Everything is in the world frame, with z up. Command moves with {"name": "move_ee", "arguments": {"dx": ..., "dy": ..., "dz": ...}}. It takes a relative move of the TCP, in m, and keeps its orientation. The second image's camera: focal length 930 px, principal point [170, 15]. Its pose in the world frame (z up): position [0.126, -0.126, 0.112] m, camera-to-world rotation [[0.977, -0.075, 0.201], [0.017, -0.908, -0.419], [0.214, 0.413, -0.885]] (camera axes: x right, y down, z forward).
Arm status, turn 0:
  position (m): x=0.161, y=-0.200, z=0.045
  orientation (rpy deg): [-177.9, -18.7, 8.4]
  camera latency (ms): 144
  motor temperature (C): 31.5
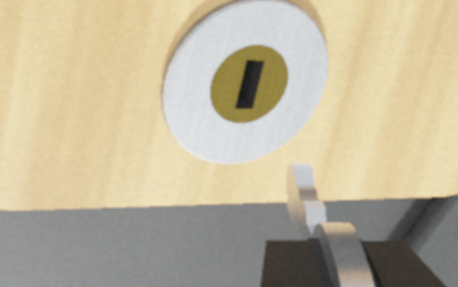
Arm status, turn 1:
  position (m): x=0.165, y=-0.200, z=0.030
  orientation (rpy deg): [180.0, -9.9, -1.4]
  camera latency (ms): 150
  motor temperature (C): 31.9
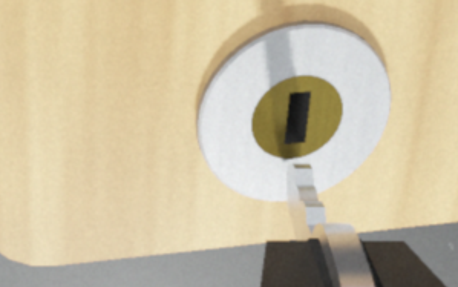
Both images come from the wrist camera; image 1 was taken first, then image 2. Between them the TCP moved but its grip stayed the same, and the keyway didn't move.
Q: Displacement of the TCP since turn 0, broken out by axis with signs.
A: x=0.004, y=0.000, z=-0.015

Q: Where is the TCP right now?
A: x=0.165, y=-0.200, z=0.030

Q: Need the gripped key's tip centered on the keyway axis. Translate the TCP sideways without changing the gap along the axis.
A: {"name": "move_ee", "arguments": {"dx": 0.000, "dy": 0.008, "dz": 0.000}}
